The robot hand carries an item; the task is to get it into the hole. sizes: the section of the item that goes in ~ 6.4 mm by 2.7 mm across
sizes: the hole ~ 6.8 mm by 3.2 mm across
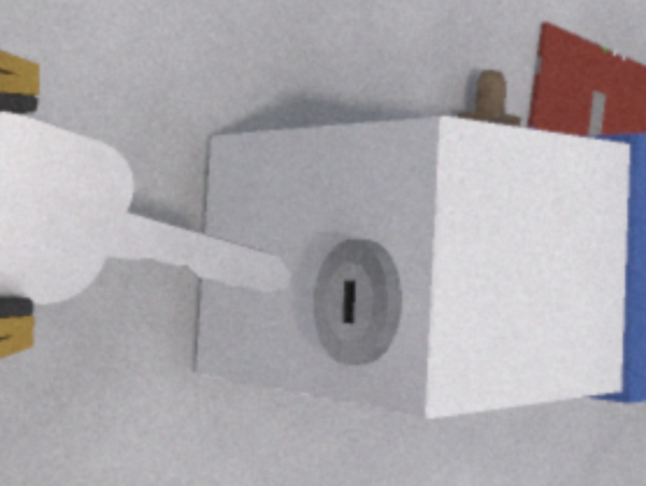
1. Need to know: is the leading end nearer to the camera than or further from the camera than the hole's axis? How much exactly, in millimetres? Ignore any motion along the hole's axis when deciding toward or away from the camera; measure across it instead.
0.7 mm further

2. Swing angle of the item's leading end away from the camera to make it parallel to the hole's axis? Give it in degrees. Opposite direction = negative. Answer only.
1

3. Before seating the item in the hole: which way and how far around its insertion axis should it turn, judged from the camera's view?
counterclockwise 12°

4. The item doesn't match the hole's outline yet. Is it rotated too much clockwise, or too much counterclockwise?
It's rotated too much clockwise.

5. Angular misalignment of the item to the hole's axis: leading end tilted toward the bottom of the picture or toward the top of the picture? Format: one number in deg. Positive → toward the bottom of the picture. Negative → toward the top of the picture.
15

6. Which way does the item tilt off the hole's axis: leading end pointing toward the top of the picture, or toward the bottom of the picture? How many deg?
15° down

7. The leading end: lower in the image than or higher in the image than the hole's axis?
Higher

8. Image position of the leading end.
[284, 279]

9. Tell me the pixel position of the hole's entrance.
[349, 301]

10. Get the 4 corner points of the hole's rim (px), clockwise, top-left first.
[344, 279], [356, 280], [354, 324], [342, 322]

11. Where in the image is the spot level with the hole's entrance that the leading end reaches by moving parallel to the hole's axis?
[347, 279]
